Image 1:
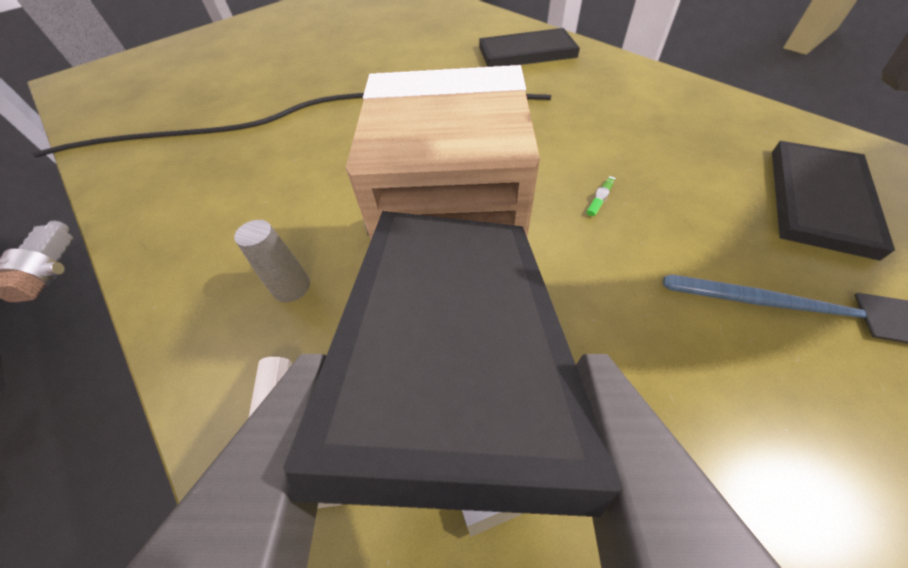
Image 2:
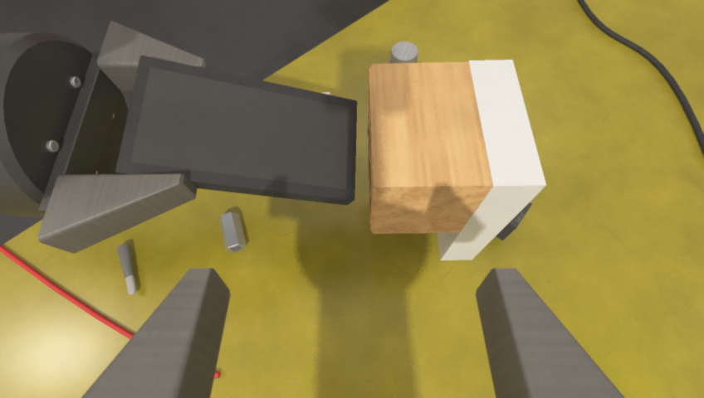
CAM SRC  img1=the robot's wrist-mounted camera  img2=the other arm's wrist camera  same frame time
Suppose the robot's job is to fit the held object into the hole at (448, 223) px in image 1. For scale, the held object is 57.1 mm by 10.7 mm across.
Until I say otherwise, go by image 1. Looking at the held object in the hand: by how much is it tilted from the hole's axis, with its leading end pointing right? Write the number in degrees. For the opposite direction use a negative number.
-0.2
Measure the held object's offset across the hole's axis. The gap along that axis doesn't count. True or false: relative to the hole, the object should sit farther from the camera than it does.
True
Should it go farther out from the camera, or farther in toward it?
Farther out from the camera, 5.2 mm.
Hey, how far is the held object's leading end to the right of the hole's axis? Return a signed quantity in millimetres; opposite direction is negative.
1.6
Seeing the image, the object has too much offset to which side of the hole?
The right
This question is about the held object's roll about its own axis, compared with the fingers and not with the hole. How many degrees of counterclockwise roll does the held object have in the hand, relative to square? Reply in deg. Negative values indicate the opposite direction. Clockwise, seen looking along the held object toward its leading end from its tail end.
-7.1
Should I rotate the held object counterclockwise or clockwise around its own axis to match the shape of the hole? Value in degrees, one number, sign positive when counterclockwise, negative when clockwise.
10.2
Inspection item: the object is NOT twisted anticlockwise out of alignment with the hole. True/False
True
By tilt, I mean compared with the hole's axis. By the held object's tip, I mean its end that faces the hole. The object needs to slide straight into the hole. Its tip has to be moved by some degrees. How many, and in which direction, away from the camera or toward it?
20.6 degrees, toward the camera.
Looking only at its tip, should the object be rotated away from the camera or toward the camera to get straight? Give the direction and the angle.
Toward the camera, 20.6°
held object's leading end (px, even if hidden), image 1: [452, 229]
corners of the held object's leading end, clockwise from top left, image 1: [384, 211], [520, 226], [515, 247], [383, 232]
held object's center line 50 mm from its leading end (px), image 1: [452, 302]
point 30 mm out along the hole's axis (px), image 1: [447, 278]
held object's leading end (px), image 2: [353, 152]
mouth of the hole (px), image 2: [369, 154]
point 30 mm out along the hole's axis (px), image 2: [315, 155]
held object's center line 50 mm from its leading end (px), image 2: [258, 136]
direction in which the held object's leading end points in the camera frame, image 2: [0.94, 0.11, 0.31]
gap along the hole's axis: 9.1 mm
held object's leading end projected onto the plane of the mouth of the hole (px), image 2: [370, 152]
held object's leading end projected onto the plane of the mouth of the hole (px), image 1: [452, 214]
